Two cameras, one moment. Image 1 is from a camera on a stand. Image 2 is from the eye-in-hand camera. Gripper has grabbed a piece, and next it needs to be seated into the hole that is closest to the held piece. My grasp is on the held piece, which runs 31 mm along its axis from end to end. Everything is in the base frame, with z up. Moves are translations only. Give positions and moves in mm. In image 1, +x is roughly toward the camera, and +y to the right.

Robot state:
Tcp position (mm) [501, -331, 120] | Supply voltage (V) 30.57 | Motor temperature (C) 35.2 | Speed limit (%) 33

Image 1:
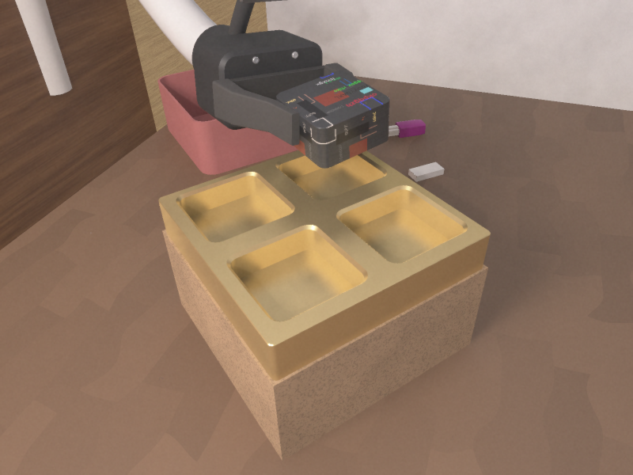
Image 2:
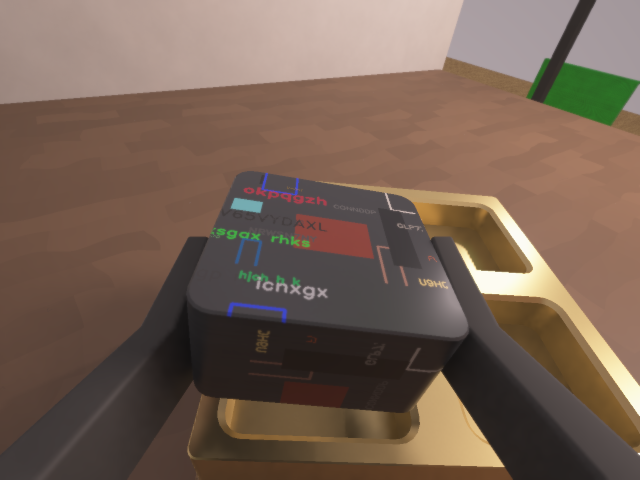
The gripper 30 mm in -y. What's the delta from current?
[0, -30, 0]
